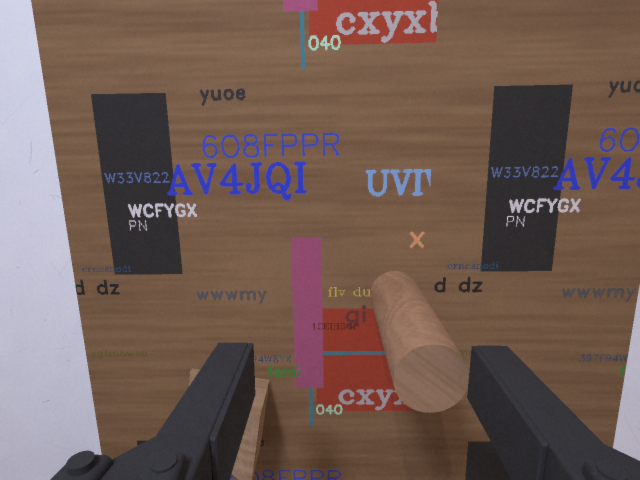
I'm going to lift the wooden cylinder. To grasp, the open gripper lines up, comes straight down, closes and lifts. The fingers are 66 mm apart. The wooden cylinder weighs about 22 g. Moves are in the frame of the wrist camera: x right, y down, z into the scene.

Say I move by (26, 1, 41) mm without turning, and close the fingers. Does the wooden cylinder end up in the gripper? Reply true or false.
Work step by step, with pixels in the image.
Open fingertips: (334, 339) and (496, 341)
Their height above the table: 42 mm
Way in: clear.
The fingers overlap it by 36 mm from their tips.
Width at the pads: 23 mm
Once gripped, the pads press on it head-on.
Weight: about 22 g
Center of mass: (408, 326), 5 mm horizontally from the middle of where it's gripped
The pads can hold that.
Answer: true

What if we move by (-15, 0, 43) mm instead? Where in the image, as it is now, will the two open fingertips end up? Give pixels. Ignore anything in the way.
(236, 336) and (395, 338)

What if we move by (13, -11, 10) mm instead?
(297, 325) and (496, 328)

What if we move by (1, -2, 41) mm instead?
(272, 332) and (433, 334)

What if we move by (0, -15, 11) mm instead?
(259, 313) and (457, 315)

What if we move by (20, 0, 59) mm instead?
(320, 328) and (466, 329)

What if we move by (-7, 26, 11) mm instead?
(239, 436) and (436, 439)

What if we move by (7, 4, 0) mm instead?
(278, 381) and (492, 385)

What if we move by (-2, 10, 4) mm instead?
(249, 396) and (457, 399)
